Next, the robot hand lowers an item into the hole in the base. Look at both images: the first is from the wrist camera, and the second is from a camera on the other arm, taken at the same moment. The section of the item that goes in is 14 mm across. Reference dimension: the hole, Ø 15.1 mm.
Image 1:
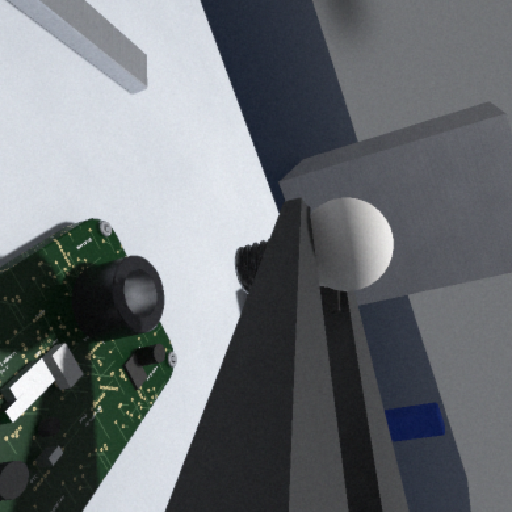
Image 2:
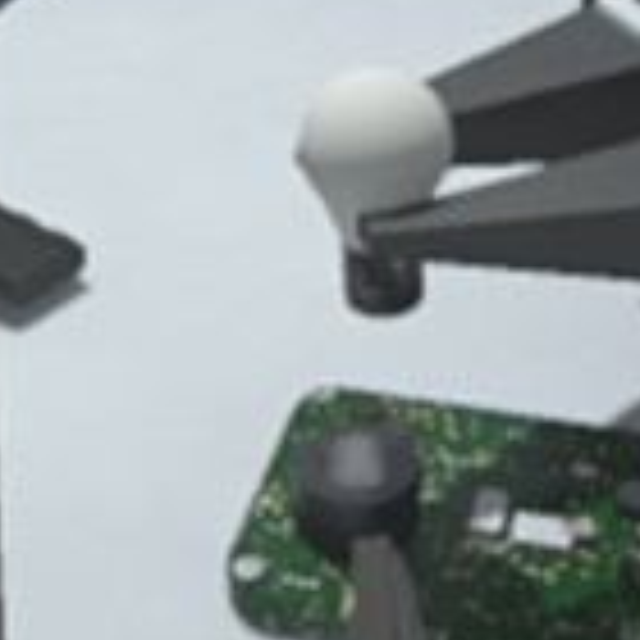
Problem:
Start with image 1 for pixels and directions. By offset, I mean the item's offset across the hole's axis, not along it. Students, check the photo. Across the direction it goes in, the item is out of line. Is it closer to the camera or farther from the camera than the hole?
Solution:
Closer

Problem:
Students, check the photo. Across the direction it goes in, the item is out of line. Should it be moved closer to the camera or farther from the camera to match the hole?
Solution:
Farther

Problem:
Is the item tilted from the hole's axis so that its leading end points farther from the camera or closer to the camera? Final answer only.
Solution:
Closer

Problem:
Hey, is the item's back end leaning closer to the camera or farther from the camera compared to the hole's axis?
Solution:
Farther

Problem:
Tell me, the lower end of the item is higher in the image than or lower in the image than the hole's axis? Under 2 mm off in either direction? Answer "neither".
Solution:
neither
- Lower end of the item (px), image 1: (244, 270)
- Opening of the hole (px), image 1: (141, 293)
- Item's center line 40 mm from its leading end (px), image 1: (384, 233)
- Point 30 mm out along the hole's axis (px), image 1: (226, 271)
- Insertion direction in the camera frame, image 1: [-0.92, 0.26, 0.28]
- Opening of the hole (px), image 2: (357, 460)
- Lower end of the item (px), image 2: (384, 298)
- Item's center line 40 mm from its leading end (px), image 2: (370, 84)
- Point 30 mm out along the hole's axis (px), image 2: (359, 329)
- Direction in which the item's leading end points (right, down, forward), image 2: [0.11, 0.85, 0.52]
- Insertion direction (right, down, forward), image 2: [0.05, 0.83, 0.55]
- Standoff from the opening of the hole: 37.7 mm
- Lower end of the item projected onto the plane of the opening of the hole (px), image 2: (380, 466)
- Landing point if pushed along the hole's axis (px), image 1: (132, 299)
